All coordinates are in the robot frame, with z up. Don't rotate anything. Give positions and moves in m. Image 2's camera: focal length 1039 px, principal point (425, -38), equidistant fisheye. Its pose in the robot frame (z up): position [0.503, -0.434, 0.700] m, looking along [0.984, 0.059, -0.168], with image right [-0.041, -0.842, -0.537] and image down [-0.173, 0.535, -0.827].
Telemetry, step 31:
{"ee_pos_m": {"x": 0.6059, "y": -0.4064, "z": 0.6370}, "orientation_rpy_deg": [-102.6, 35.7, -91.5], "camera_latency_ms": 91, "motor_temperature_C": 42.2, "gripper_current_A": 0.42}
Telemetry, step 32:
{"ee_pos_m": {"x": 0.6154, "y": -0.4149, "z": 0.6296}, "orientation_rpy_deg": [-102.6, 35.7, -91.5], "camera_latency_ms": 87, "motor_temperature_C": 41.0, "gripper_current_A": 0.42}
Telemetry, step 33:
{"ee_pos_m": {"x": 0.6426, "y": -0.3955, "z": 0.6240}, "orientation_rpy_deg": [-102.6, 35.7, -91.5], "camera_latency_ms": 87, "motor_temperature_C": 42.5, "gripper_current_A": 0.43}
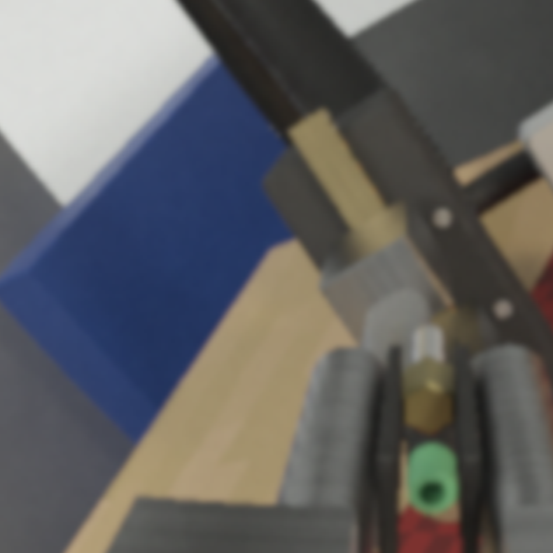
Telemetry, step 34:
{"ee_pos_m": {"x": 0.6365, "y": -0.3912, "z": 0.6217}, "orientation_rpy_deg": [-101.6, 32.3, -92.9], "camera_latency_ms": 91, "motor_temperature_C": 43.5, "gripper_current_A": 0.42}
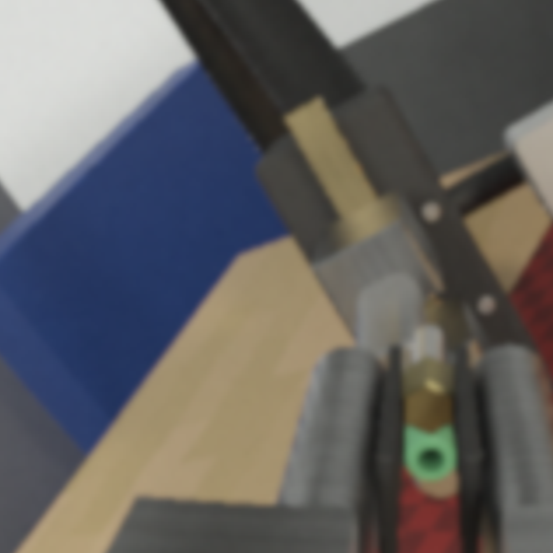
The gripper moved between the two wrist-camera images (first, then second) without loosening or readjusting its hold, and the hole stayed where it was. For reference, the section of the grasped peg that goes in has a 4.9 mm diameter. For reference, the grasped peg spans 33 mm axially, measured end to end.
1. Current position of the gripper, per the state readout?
{"x": 0.6365, "y": -0.3912, "z": 0.6217}
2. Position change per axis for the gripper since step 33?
{"x": -0.0061, "y": 0.0043, "z": -0.0023}
